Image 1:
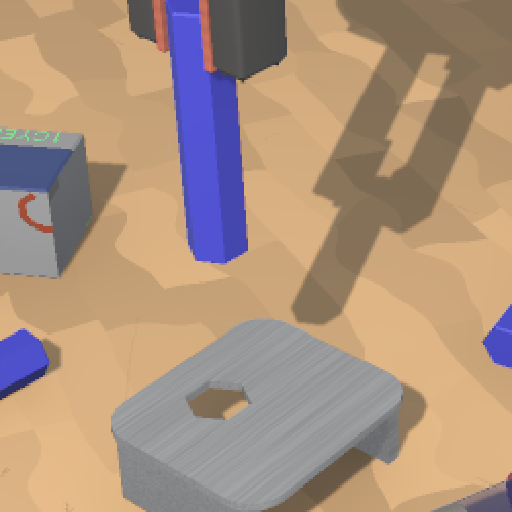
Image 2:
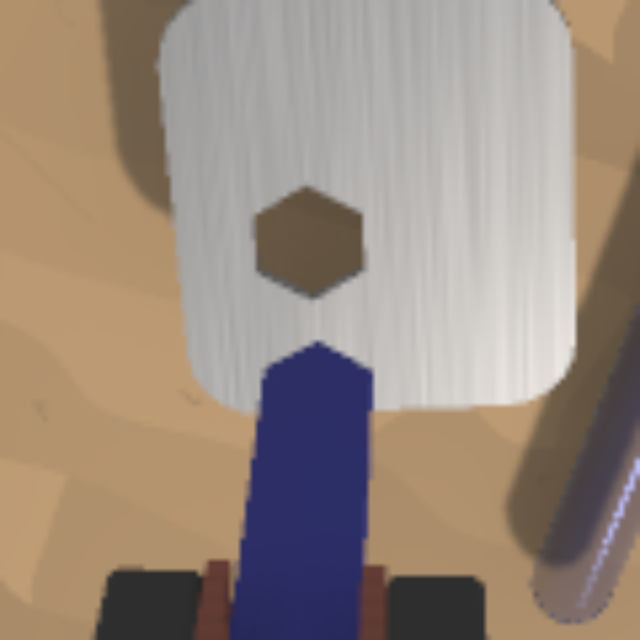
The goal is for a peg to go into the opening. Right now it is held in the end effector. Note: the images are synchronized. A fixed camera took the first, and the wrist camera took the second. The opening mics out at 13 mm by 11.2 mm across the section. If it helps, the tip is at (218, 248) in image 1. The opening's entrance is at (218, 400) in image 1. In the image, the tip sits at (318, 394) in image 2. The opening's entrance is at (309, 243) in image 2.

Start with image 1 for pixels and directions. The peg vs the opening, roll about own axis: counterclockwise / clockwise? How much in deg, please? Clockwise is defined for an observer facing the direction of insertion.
4° clockwise

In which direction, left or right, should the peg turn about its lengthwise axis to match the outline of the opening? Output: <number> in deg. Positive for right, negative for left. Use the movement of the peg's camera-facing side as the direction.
4

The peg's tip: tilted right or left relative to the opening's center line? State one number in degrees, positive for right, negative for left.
1

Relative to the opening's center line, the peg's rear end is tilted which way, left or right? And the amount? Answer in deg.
1° left

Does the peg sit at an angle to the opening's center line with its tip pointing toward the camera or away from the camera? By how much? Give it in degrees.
1° away
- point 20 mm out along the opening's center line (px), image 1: (211, 314)
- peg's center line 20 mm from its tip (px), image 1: (210, 152)
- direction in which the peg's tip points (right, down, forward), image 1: [0.04, 0.84, 0.55]
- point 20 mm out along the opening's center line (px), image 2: (299, 326)
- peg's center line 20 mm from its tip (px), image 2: (308, 508)
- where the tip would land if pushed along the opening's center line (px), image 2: (333, 239)
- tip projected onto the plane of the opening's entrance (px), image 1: (229, 404)
